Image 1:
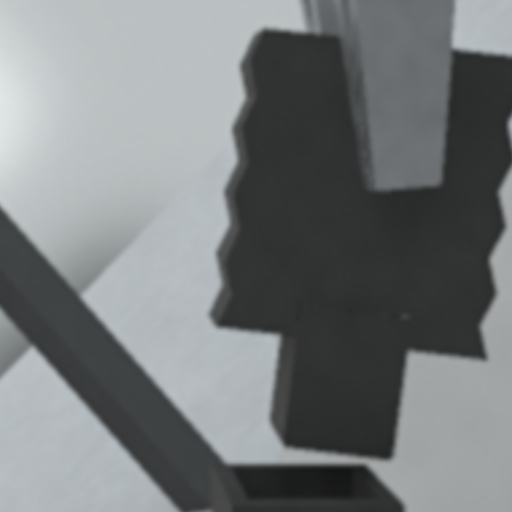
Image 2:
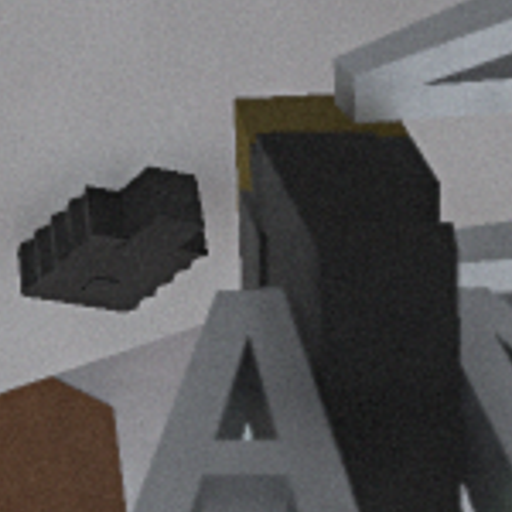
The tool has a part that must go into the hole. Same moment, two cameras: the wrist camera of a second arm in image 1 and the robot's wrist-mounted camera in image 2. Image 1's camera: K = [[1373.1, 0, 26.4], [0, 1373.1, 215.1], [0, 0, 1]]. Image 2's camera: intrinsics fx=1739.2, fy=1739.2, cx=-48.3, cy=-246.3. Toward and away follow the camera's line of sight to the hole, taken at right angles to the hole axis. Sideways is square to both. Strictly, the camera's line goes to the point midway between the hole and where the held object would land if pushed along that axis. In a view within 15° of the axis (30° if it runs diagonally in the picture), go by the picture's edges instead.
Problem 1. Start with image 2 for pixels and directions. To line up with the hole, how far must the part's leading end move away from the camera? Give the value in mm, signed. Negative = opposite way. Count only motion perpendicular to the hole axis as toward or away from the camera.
5

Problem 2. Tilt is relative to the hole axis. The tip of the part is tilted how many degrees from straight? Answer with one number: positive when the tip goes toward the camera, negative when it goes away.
-6°

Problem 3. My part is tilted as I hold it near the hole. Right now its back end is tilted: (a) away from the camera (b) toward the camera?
b

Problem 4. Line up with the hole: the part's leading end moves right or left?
Right

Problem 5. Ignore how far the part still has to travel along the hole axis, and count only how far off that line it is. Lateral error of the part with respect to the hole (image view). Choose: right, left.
Left

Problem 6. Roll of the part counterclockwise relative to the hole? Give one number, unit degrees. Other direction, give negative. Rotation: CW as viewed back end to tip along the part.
-2
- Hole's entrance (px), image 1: (302, 483)
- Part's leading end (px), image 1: (328, 443)
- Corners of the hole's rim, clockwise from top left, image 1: (231, 467), (352, 467), (381, 500), (248, 500)
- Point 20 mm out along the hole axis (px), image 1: (304, 260)
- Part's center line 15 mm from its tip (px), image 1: (349, 283)
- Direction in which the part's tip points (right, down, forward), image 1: [-0.12, 0.99, 0.06]
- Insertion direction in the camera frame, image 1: [0.00, 1.00, 0.06]
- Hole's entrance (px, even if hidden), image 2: (356, 268)
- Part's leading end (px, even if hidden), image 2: (298, 246)
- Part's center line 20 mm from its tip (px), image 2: (342, 331)
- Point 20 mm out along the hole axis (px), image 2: (408, 385)
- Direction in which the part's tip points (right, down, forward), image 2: [0.04, -0.02, 1.00]
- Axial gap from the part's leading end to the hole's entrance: 2 mm
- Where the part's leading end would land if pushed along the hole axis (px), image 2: (293, 234)
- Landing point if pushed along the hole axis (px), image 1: (328, 469)

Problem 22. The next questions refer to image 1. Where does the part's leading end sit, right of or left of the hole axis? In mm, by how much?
2 mm right

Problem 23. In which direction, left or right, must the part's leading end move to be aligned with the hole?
Left

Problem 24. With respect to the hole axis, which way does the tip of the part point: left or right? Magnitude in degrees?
7 degrees left

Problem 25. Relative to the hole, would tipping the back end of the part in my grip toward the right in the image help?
No
